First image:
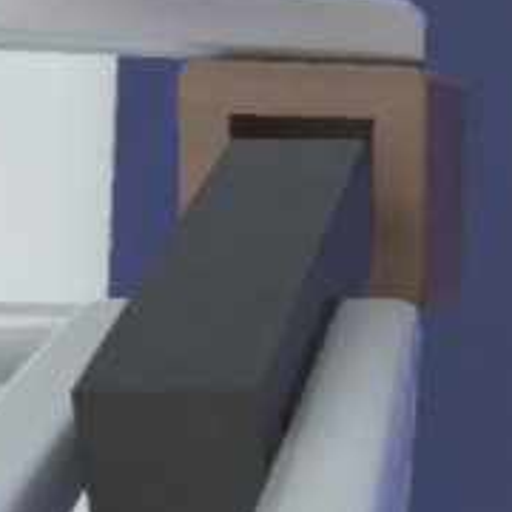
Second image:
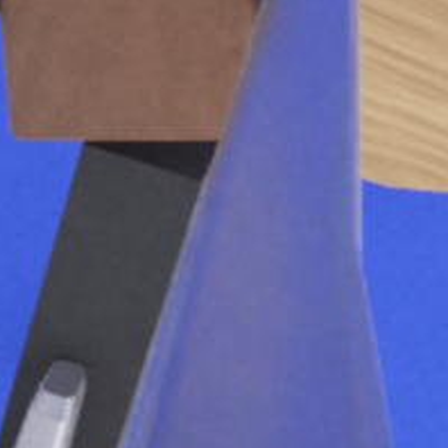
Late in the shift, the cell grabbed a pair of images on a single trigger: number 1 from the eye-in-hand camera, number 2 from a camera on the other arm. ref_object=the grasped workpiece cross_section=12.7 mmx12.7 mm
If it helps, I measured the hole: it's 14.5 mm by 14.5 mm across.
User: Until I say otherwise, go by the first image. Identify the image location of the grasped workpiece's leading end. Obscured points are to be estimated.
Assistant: [302, 202]

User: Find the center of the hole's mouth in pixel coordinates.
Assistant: [301, 189]

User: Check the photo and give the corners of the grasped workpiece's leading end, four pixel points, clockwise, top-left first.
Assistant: [229, 139], [364, 139], [373, 264], [242, 264]

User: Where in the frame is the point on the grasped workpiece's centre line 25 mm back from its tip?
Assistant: [252, 307]

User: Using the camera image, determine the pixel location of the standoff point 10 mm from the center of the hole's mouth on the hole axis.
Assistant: [274, 191]

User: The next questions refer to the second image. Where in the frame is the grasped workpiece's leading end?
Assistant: [157, 134]

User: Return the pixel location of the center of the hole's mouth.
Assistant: [162, 93]

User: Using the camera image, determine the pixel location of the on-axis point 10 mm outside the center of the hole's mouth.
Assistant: [168, 182]

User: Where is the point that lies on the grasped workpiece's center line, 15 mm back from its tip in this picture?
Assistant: [121, 251]

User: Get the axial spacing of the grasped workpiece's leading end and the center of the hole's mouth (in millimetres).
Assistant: 5.2

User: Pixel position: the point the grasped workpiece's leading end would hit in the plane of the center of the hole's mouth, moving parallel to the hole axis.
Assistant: [154, 88]

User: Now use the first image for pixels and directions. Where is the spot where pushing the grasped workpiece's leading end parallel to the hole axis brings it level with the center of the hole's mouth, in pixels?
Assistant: [315, 201]

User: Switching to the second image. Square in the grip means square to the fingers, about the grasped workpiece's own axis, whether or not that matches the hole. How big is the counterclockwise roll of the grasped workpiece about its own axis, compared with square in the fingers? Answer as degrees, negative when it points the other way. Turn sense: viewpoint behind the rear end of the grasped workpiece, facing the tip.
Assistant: 0

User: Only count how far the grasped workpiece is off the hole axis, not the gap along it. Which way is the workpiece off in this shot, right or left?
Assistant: It's off to the left.

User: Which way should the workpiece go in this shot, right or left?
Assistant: It should go right.

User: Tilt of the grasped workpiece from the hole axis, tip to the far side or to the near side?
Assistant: Near side

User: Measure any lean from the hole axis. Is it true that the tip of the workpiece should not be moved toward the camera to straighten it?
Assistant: Yes

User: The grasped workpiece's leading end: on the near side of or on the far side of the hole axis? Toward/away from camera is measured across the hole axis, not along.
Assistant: Far side

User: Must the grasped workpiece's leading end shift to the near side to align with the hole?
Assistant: Yes

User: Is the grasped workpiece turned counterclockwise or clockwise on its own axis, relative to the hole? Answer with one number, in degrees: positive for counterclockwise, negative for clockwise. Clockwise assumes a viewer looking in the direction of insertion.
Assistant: +1

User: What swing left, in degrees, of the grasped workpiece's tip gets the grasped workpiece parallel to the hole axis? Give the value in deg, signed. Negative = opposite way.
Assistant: +18

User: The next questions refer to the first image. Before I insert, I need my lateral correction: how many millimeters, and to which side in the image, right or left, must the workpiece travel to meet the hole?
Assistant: 1.4 mm, left
